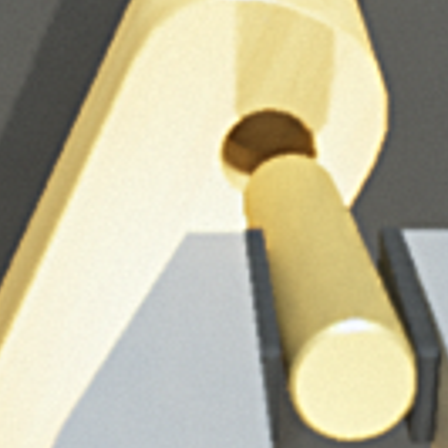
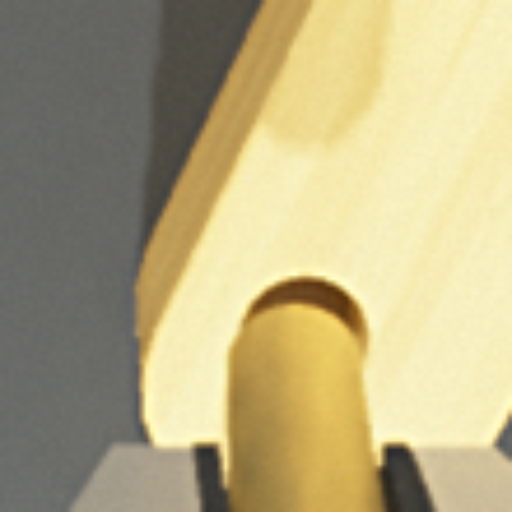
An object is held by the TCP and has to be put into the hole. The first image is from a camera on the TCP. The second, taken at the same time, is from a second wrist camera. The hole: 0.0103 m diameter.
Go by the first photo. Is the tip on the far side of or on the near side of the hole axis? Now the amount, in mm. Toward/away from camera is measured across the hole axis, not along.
Far side, 1 mm

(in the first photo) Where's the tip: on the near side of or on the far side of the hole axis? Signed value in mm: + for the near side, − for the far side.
-1

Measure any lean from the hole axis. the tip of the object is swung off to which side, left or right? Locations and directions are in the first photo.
left

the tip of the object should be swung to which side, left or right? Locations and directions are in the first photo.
right

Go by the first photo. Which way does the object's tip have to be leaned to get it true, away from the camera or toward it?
Toward

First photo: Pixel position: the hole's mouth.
[268, 155]

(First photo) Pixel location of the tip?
[290, 200]

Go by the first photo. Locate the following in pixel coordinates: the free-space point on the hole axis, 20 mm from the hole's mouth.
[279, 236]

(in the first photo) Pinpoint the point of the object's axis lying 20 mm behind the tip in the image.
[314, 268]

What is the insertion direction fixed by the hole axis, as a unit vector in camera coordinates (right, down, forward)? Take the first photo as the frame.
[0.00, -0.46, 0.89]

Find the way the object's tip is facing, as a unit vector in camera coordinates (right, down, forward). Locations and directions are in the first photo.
[-0.05, -0.35, 0.94]

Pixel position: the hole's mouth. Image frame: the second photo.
[303, 339]

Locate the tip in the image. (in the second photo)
[292, 364]

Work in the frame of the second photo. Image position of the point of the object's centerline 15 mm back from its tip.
[301, 454]

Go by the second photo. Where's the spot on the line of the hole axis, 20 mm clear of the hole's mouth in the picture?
[329, 422]

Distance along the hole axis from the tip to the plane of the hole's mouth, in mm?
10 mm

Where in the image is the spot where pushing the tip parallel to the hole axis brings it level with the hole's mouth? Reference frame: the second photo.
[281, 327]

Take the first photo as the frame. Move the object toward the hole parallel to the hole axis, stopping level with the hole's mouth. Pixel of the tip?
[284, 163]
